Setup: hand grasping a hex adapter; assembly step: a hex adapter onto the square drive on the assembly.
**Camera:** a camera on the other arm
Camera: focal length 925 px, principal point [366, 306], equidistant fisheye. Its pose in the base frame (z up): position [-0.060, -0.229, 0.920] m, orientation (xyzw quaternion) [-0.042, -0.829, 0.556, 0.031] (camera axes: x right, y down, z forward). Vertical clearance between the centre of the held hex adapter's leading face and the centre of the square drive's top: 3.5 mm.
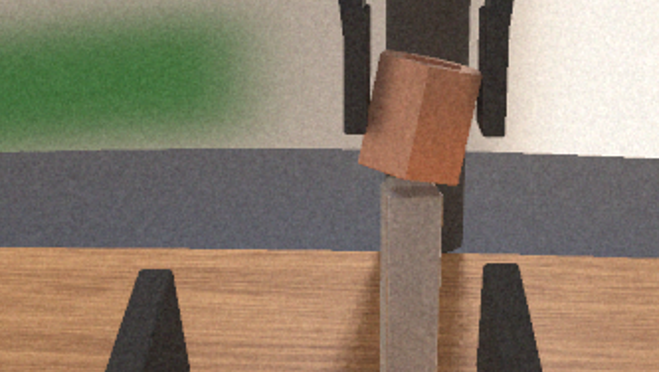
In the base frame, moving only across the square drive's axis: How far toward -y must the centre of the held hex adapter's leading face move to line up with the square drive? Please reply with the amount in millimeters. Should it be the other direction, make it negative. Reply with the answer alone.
+1.9

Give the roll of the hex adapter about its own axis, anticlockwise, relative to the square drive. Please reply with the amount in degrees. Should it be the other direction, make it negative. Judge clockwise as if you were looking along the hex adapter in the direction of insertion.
-13

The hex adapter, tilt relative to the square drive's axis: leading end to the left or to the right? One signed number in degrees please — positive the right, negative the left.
-11

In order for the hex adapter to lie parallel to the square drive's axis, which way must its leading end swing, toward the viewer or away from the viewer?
away

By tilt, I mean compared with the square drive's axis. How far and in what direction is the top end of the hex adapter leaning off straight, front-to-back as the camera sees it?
2° away from the camera

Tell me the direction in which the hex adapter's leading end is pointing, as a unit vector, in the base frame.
[0.19, 0.00, -0.98]

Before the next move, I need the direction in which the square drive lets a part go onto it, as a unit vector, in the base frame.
[0.00, 0.00, -1.00]

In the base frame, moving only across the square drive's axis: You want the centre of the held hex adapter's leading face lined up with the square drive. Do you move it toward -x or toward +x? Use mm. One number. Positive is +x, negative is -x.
-0.8

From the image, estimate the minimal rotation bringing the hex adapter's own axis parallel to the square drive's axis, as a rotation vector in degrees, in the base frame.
[0, 11, 0]
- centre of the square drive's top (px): [411, 181]
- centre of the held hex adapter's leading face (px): [409, 168]
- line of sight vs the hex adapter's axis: 78 deg
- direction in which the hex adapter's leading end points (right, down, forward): [-0.19, 0.92, 0.35]
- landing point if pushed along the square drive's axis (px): [409, 183]
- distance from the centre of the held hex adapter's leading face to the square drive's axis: 2.1 mm
